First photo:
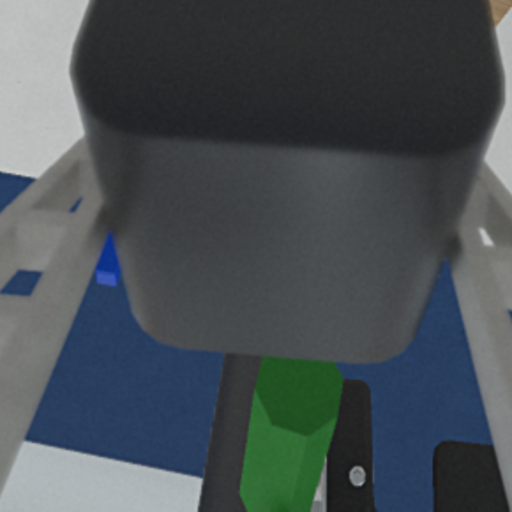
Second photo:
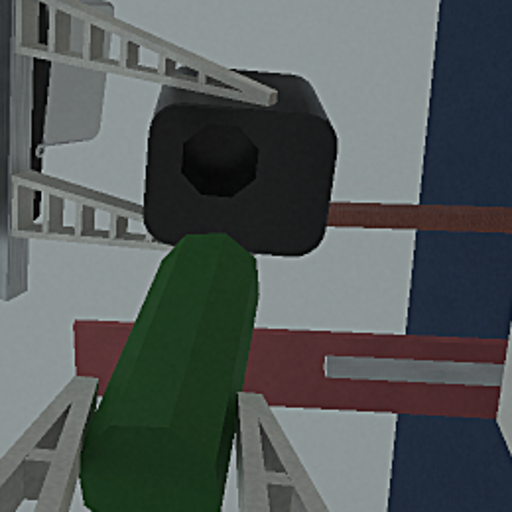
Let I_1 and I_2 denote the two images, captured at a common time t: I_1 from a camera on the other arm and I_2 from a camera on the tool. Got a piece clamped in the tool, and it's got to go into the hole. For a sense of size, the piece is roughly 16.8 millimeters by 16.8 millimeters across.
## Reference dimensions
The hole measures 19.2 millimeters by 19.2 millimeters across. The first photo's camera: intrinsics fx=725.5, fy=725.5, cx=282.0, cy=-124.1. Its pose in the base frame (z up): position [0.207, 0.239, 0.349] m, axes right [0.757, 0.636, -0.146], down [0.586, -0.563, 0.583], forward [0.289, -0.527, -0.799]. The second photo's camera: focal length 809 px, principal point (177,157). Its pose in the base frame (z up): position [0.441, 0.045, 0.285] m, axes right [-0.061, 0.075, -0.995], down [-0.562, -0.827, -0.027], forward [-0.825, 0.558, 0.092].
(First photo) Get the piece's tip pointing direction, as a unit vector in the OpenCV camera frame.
[0.09, -0.85, -0.53]
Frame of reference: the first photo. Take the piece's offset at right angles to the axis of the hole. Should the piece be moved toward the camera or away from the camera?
away from the camera
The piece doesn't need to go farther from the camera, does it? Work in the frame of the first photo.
Yes, it does.
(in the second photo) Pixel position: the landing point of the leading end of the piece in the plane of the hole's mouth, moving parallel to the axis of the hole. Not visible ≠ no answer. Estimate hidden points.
(213,160)
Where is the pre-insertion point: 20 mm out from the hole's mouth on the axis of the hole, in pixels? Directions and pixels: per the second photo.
(219,187)
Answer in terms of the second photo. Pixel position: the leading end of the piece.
(210,277)
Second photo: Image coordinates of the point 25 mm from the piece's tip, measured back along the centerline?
(186,358)
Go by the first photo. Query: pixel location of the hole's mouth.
(318,212)
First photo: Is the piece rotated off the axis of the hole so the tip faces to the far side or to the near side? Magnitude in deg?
8° to the far side
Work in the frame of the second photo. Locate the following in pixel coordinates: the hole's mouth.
(219,161)
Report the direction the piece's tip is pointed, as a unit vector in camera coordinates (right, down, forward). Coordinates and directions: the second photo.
[0.18, -0.34, 0.92]
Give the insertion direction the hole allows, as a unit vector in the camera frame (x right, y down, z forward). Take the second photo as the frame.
[0.05, -0.30, 0.95]
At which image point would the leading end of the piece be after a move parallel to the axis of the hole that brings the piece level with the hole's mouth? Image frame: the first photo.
(318,224)
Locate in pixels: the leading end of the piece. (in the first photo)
(299,383)
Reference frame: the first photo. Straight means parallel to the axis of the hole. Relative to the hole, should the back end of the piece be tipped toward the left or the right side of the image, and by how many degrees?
Toward the right side, 3 degrees
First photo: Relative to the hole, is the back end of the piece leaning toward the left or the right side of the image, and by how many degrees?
Toward the left side, 3 degrees
